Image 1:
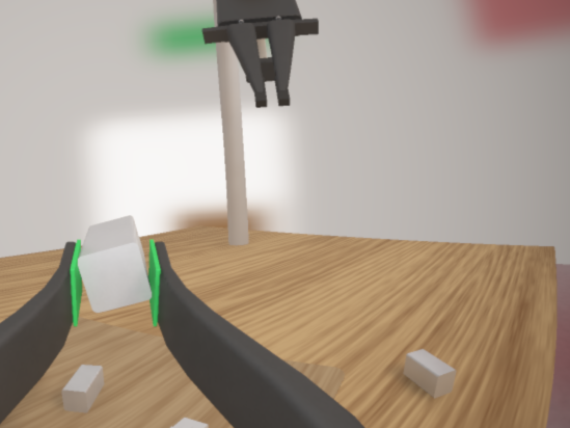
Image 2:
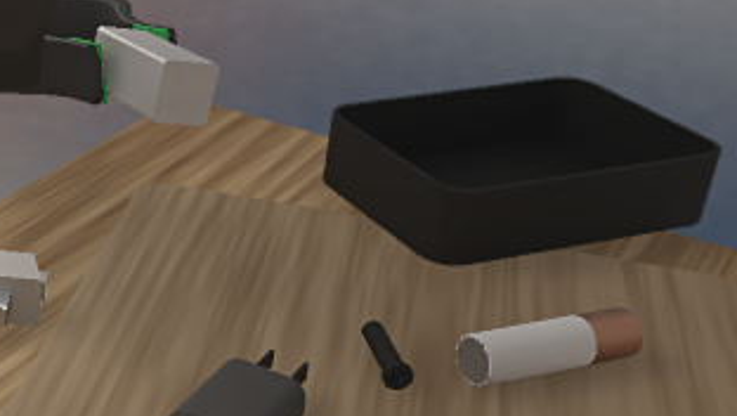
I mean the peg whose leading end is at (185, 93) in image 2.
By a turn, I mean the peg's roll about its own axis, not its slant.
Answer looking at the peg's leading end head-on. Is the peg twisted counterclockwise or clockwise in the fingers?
Clockwise
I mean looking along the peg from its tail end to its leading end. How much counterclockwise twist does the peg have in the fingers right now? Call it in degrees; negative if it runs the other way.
15.9
